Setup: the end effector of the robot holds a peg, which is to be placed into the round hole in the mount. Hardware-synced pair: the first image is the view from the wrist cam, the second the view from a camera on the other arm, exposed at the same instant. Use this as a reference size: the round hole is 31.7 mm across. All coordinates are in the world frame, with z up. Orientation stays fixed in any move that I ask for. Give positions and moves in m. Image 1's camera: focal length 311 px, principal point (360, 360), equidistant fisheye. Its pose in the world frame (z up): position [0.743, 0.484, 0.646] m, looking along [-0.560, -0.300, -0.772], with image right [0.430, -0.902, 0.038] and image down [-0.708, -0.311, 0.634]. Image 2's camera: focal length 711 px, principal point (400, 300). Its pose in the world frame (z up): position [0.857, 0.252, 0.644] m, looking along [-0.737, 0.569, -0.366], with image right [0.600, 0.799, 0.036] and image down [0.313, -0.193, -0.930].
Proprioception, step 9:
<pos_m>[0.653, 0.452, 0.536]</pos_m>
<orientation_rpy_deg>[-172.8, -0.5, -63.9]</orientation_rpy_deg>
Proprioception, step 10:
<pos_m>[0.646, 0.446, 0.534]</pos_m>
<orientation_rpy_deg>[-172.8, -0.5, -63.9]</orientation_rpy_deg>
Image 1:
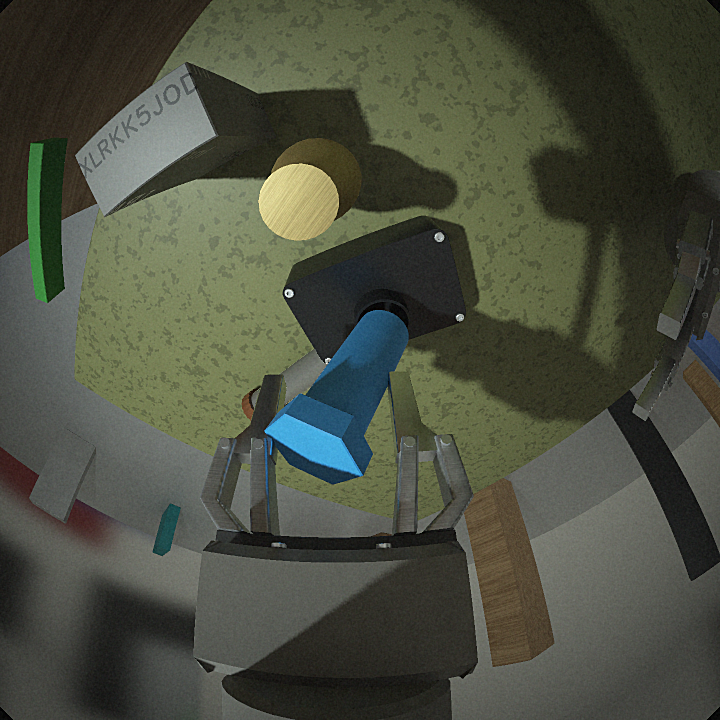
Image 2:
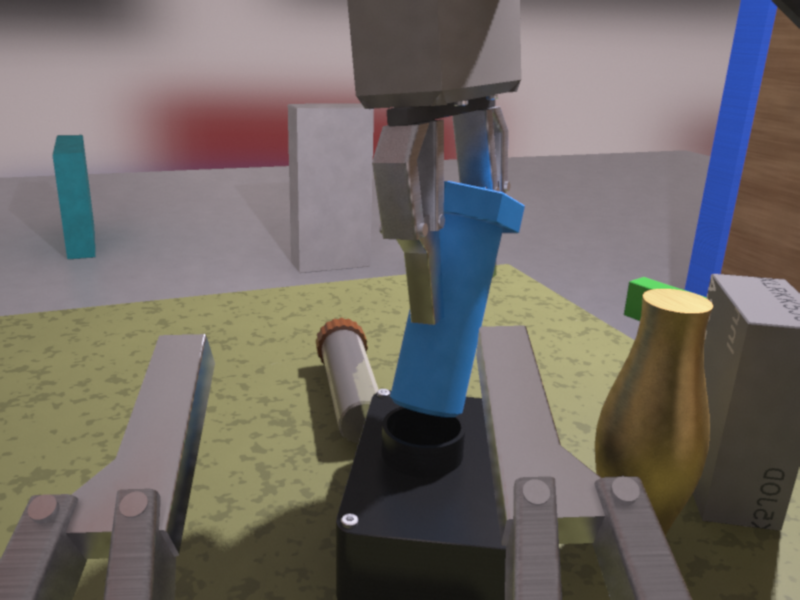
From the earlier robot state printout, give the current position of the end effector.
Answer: [0.646, 0.446, 0.534]

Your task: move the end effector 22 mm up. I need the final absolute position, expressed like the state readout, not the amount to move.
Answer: [0.646, 0.446, 0.556]

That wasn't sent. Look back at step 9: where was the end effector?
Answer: [0.653, 0.452, 0.536]
